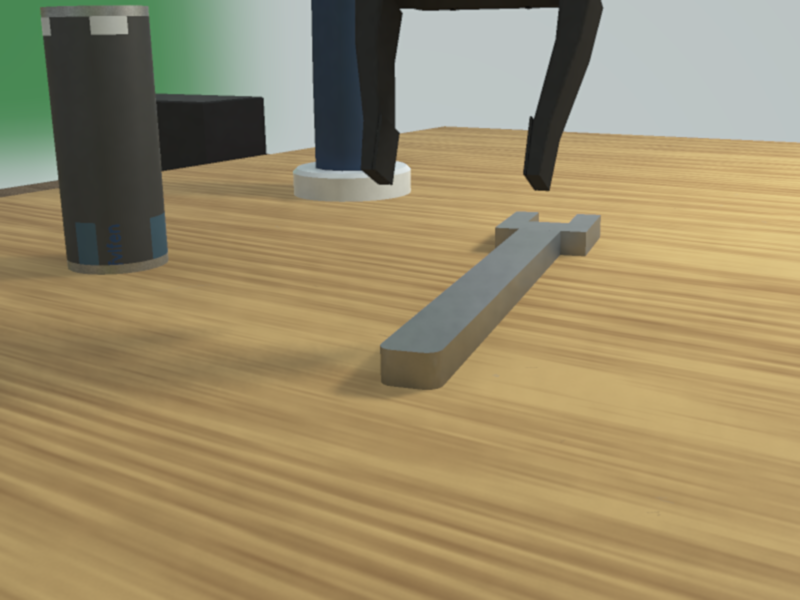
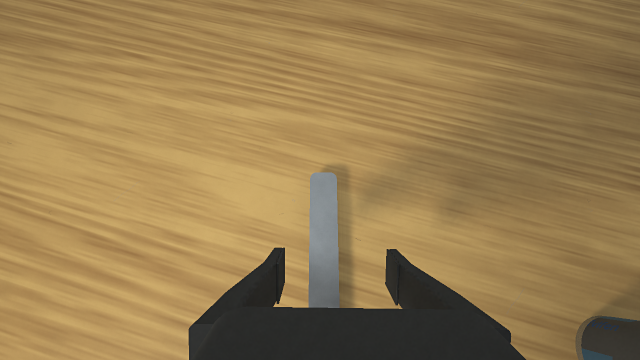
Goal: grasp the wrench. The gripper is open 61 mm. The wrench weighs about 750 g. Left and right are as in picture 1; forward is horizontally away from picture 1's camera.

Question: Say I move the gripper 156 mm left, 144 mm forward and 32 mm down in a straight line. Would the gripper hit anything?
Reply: Yes.
